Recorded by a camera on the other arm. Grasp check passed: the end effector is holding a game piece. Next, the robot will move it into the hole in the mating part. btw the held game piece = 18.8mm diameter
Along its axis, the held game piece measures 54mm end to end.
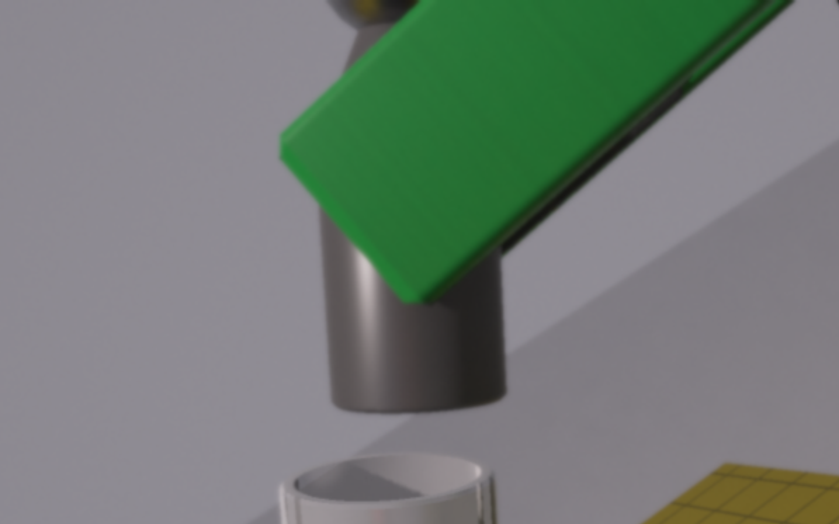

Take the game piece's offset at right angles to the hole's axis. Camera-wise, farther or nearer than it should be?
Farther

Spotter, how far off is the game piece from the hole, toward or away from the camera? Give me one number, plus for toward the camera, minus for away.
-3.2 mm

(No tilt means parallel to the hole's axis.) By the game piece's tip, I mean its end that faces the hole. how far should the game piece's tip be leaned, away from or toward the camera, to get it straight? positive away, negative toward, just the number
+3°

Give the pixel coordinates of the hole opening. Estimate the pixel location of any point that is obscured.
x=387, y=476

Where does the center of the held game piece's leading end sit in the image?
x=419, y=401

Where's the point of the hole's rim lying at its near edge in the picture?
x=387, y=500

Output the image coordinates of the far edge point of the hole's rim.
x=387, y=455

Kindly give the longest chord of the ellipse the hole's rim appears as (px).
187 px

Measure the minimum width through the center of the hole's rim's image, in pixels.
45 px

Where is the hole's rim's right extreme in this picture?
x=480, y=470

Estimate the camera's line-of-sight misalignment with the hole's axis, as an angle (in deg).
76 degrees

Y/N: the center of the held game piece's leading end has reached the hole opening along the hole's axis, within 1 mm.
no

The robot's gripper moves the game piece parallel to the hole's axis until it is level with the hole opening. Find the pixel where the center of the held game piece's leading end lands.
x=423, y=466

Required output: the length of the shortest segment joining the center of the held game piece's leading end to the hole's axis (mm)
5.0 mm
